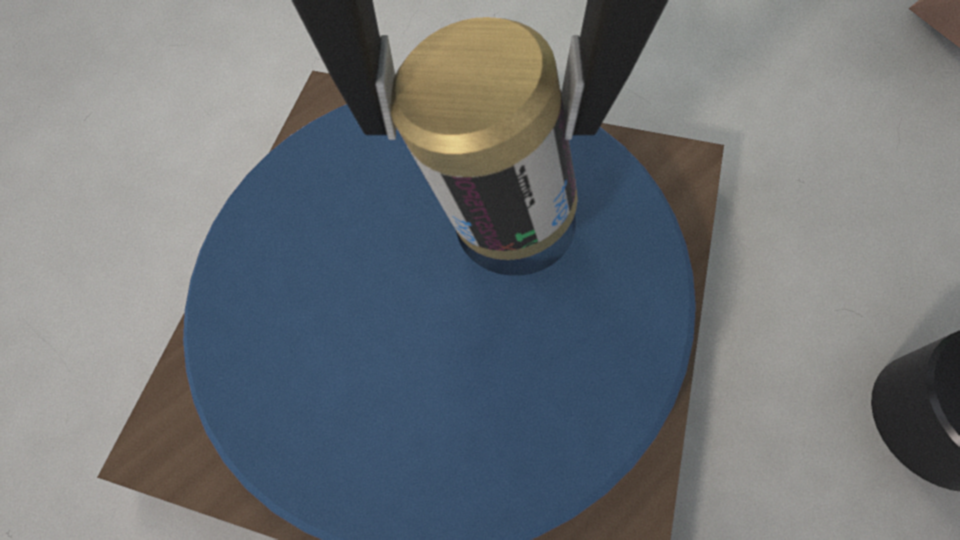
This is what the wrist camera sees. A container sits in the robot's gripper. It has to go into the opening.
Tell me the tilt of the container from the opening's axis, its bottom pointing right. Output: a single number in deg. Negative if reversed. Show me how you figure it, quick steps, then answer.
Bottom at x=515, y=207
30 mm back along its center line: x=484, y=122
If it were straight, that would be at x=513, y=120
The difference has a component of 29.1 px left
At about 5.53 px/mm, that's 29.1 / 5.53 = 5.3 mm
Its top leans asin(5.3 / 30) = 10° that way, so its bottom points right
=> +10
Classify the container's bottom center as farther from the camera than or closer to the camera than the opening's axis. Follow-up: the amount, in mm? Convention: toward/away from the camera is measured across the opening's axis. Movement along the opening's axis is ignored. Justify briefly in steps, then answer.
Bottom at x=515, y=207, opening at x=515, y=220
Gap along the axis ≈ 10.5 mm
Pushed straight in, it lands at x=515, y=229
Its miss has a component of 8.4 px closer to the camera
Scale that way ≈ 3.55 px/mm
Offset = 8.4 / 3.55 = 2.4 mm
=> Closer, 2.4 mm
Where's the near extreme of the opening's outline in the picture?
x=516, y=275
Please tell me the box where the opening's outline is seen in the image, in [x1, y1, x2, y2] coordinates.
[455, 171, 575, 275]
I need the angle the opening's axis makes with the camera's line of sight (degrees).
30 degrees
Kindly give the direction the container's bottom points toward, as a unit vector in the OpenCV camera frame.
[0.24, 0.41, 0.88]
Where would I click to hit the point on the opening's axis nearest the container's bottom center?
x=514, y=198
